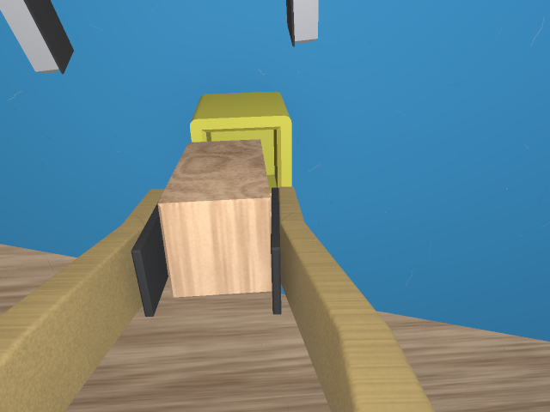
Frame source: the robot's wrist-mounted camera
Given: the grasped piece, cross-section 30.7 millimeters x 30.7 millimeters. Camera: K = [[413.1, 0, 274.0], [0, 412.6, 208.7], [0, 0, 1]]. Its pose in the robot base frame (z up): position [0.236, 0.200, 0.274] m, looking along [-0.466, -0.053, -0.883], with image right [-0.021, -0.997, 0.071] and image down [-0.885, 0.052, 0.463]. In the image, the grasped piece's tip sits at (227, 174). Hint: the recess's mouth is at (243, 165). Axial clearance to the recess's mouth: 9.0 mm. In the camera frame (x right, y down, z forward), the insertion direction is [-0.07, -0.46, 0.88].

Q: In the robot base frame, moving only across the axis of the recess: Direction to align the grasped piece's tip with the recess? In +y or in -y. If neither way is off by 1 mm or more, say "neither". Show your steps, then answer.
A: Move right ≈ 7.2 mm, along [-0.09, -1.00, 0.00]
Move away from the camera ≈ -1.2 mm, along [-1.00, 0.09, 0.00]
y: 7.2 × -1.0 + -1.2 × 0.09 = -7.3 mm
Answer: -y
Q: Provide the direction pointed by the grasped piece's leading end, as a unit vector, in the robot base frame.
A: [-0.09, 0.00, -1.00]
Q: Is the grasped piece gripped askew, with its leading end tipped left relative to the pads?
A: yes
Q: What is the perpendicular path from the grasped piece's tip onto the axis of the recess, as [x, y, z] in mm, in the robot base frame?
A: [0.5, -7.2, 0.0]
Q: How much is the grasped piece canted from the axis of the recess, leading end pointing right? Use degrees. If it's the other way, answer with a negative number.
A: 0
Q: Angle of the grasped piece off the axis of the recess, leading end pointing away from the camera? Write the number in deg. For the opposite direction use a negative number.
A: +5
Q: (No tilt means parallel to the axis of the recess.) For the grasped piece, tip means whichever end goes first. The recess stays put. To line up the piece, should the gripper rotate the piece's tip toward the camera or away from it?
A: Rotate the tip 5° toward the camera.
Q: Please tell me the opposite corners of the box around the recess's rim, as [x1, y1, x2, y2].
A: [205, 130, 278, 197]
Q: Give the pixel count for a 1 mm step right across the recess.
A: 2.2
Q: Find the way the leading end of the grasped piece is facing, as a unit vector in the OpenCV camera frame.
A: [-0.07, -0.39, 0.92]
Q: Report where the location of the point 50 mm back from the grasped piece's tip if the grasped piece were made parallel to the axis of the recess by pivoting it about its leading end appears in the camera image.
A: (222, 232)
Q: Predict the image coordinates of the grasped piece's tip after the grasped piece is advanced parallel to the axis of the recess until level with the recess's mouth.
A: (227, 166)
